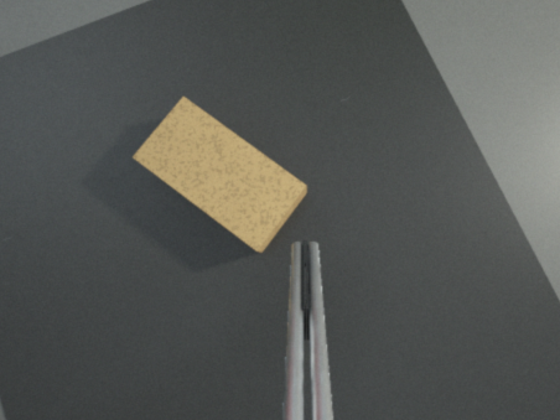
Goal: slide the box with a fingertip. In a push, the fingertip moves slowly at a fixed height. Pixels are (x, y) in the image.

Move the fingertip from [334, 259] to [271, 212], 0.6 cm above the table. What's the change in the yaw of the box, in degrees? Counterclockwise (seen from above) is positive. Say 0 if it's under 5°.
0
